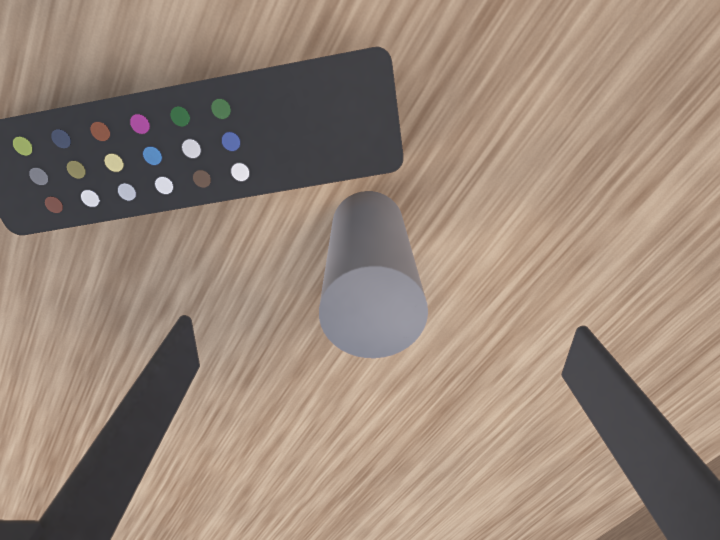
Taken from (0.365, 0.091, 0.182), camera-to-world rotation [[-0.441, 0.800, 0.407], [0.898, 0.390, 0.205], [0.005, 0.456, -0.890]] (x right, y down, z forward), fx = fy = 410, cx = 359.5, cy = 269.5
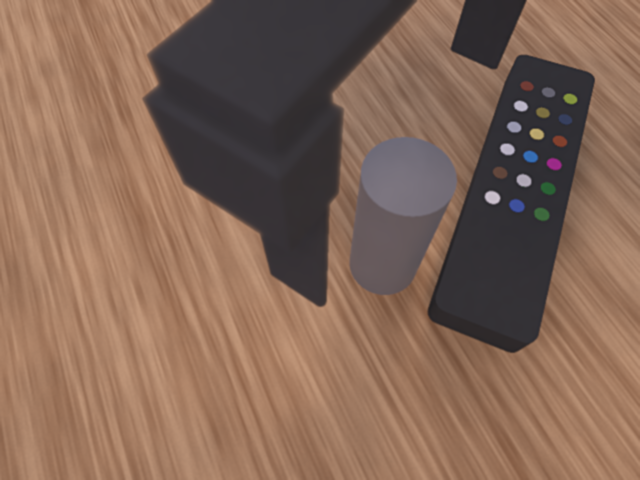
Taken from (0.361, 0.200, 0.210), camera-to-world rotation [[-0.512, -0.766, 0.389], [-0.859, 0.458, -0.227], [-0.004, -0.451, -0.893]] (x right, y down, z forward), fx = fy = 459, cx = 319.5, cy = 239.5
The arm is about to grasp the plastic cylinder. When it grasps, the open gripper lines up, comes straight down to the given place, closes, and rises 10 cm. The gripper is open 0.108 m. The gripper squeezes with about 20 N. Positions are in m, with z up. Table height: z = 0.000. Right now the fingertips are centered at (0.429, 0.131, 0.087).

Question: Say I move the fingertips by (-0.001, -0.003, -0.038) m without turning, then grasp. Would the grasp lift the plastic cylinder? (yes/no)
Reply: yes
